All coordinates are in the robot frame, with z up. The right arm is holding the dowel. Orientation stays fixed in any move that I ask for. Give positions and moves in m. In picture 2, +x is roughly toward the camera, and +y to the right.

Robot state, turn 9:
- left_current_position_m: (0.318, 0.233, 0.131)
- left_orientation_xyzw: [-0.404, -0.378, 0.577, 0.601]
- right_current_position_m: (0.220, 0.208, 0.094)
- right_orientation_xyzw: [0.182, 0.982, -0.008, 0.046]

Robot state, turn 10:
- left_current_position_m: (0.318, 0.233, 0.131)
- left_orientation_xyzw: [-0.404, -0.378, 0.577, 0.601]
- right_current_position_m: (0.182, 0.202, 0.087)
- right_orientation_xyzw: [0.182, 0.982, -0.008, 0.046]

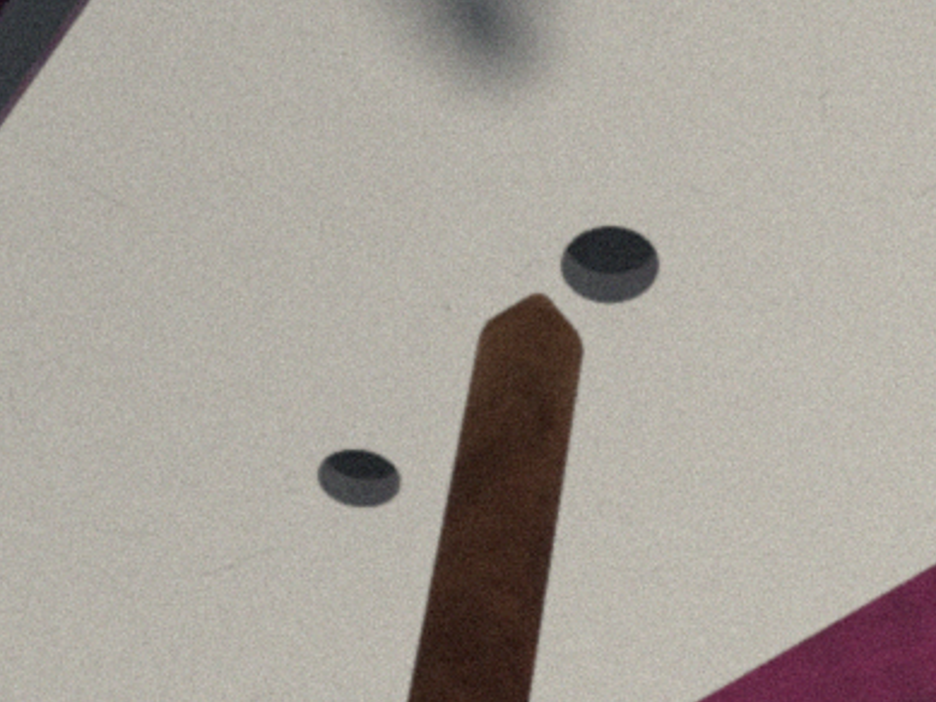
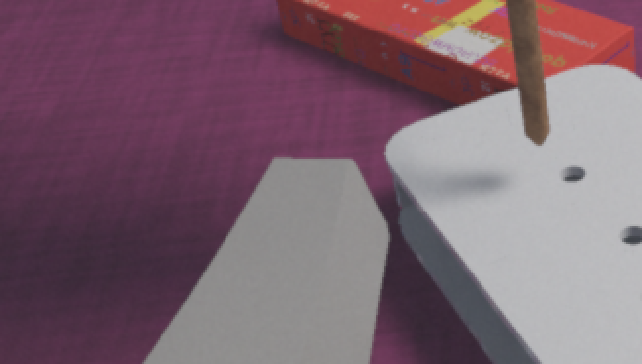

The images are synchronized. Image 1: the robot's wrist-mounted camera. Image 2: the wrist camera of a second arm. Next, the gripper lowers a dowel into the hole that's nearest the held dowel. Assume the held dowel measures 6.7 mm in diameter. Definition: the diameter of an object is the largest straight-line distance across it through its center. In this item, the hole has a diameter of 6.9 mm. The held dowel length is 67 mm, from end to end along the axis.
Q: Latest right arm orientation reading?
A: [0.182, 0.982, -0.008, 0.046]
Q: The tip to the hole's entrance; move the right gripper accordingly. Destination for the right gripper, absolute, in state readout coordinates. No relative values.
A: (0.180, 0.210, 0.075)
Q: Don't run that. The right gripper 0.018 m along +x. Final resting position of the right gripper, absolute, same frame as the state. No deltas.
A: (0.200, 0.202, 0.087)
